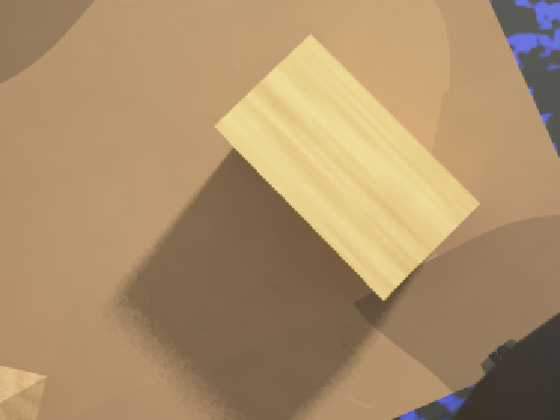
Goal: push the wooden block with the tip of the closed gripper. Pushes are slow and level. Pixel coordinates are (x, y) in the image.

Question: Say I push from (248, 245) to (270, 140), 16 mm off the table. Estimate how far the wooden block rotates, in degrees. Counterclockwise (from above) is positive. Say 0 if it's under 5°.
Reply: -22
